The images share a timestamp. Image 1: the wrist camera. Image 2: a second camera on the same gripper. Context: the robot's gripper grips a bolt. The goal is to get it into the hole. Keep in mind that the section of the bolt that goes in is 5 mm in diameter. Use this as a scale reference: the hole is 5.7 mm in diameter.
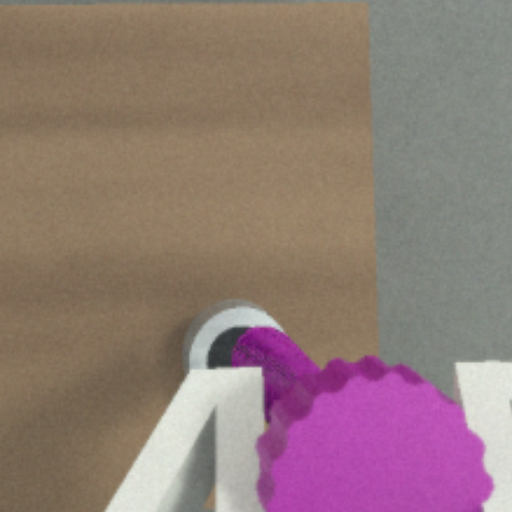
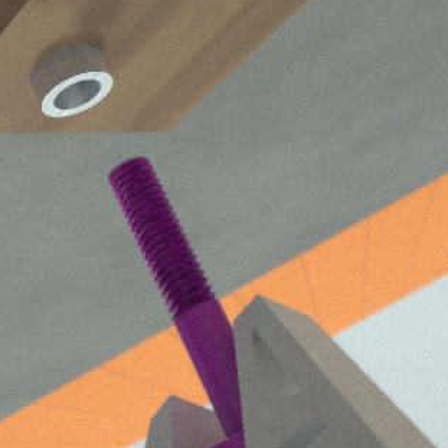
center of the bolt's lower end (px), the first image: (262, 359)
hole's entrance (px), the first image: (240, 362)
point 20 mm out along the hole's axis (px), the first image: (295, 429)
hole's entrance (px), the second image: (77, 94)
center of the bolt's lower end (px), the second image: (128, 168)
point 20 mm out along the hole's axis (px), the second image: (153, 259)
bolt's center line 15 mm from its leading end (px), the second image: (190, 300)
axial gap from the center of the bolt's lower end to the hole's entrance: 9.7 mm
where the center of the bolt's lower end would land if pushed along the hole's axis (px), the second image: (93, 94)
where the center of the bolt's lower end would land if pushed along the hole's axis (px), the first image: (239, 333)
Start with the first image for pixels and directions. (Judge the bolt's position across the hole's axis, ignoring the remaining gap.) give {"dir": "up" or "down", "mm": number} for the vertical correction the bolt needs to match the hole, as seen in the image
{"dir": "down", "mm": 2.3}
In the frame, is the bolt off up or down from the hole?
up
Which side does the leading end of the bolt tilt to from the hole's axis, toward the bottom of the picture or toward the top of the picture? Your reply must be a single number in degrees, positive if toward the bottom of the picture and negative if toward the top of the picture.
0
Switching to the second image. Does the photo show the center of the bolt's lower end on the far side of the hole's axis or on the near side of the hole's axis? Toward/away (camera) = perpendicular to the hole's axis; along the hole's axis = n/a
far side
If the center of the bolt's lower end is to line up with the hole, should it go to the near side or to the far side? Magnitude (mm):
1.6 mm to the near side
